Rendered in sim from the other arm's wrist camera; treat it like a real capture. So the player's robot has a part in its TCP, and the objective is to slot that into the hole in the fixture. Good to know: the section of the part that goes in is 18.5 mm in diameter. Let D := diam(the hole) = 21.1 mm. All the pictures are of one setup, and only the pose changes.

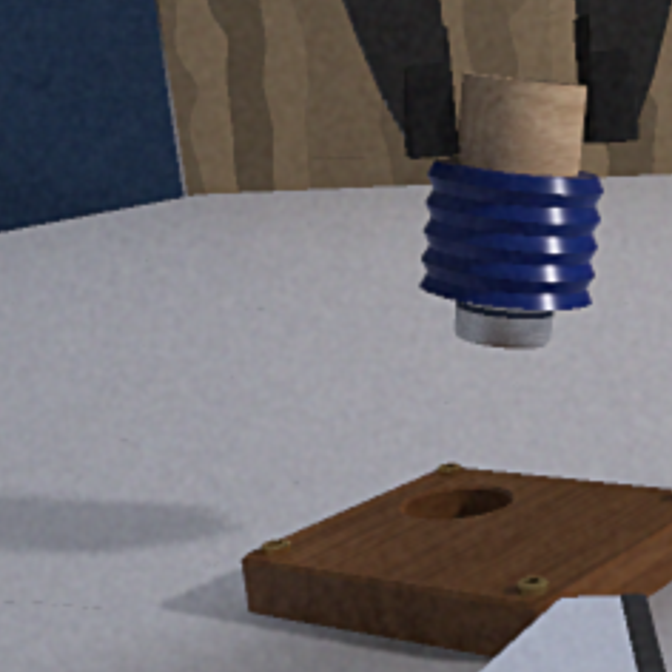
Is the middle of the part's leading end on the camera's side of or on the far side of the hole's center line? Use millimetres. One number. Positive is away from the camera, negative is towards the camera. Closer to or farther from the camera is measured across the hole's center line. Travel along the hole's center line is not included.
1.6
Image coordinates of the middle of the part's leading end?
[502, 338]
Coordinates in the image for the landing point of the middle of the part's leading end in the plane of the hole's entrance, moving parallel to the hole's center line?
[515, 493]
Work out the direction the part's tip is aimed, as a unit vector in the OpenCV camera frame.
[-0.11, 0.95, 0.30]

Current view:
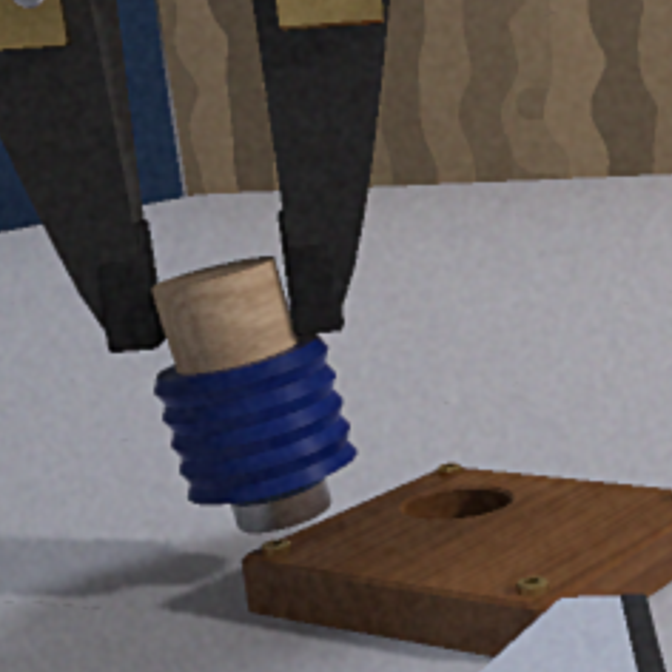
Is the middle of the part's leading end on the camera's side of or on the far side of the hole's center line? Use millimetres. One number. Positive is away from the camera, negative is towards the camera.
-0.9
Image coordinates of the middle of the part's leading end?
[285, 515]
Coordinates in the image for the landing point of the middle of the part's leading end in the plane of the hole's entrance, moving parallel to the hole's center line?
[286, 522]
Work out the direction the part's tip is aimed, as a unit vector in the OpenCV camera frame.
[0.21, 0.93, 0.31]

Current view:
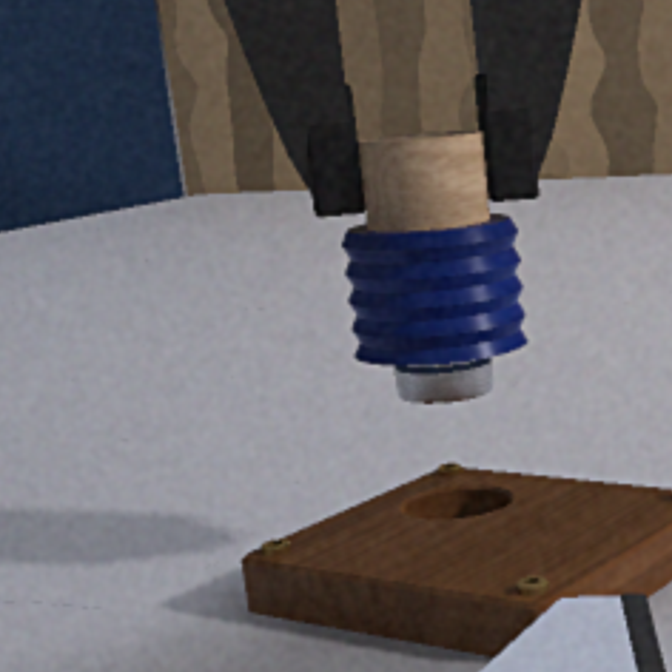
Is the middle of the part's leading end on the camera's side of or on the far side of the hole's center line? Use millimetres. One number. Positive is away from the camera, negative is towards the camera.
0.0
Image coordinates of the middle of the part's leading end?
[446, 392]
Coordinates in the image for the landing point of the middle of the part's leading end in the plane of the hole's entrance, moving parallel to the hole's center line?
[457, 501]
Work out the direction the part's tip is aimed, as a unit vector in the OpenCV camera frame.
[0.07, 0.95, 0.30]

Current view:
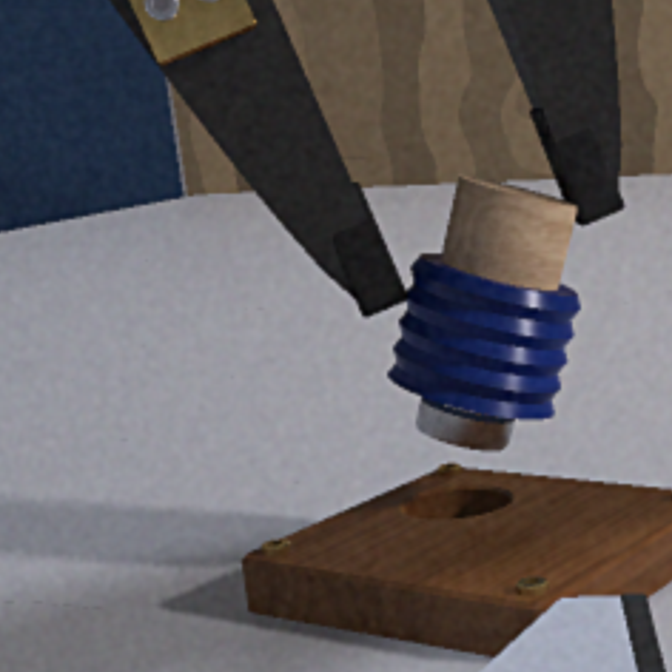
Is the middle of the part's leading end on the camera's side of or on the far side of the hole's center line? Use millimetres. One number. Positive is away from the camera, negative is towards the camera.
-0.8
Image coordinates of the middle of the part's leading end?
[461, 436]
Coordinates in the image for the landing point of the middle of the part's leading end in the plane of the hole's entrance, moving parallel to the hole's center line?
[468, 501]
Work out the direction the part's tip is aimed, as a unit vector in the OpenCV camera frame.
[-0.24, 0.94, 0.26]
